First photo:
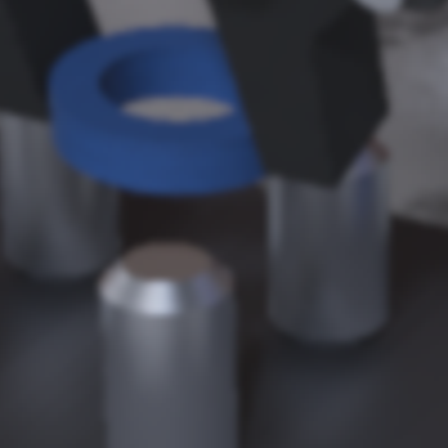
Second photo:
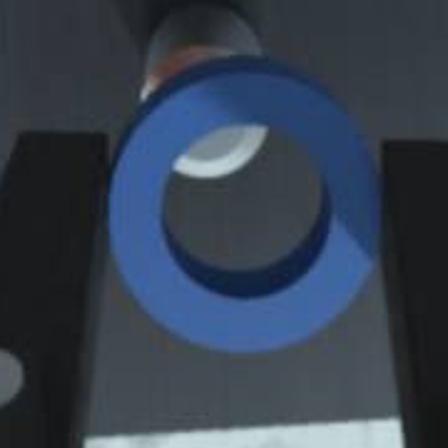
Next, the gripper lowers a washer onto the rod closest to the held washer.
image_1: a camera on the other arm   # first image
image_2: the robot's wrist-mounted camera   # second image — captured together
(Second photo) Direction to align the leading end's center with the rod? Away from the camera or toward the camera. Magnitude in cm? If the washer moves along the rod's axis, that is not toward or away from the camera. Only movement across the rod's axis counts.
0.17 cm toward

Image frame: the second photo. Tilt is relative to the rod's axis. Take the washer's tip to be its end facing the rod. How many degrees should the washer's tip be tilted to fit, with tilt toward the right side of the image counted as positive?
4°

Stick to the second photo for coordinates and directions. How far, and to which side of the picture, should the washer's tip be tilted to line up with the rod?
4° to the right

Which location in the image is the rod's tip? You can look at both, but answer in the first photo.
(165, 263)

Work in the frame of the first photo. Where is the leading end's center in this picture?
(178, 134)

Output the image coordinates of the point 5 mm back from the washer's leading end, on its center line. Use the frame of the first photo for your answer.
(178, 82)

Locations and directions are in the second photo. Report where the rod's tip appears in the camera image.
(204, 117)

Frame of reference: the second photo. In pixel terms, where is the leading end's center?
(240, 187)

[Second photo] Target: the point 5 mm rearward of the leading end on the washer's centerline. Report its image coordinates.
(246, 211)

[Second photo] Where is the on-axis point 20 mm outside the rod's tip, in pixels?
(204, 192)

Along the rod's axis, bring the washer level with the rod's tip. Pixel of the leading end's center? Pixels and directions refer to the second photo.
(236, 135)

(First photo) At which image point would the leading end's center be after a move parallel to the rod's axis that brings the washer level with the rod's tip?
(183, 277)

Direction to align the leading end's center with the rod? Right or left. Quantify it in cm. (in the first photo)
0.15 cm left

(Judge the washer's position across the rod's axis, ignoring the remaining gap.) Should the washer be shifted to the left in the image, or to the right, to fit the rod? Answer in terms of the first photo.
It should be shifted to the left.
